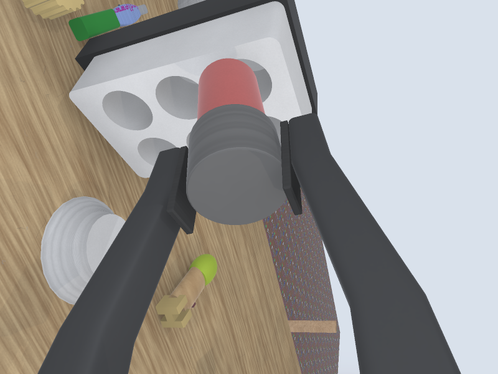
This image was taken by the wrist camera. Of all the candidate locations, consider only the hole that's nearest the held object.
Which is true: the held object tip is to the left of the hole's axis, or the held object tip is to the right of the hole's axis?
Left
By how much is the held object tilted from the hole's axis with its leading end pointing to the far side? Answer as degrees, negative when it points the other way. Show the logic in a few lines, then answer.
Leading end at (228, 85)
50 mm back along its center line: (234, 151)
If it were straight, that would be at (206, 170)
The difference has a component of 20.7 px to the near side
At about 1.87 px/mm, that's 20.7 / 1.87 = 11.1 mm
Its tail end leans asin(11.1 / 50) = 13° that way, so its leading end points to the far side
Final answer: 13
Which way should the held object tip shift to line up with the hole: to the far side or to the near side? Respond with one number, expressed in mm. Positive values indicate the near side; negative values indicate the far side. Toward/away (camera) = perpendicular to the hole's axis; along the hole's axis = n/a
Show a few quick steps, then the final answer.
Leading end at (228, 85), hole at (243, 84)
Gap along the axis ≈ 13.3 mm
Pushed straight in, it lands at (232, 68)
Its miss has a component of 13.1 px to the near side
Scale that way ≈ 1.77 px/mm
Offset = 13.1 / 1.77 = 7.4 mm
Final answer: -7.4
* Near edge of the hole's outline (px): (249, 60)
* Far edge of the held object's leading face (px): (224, 107)
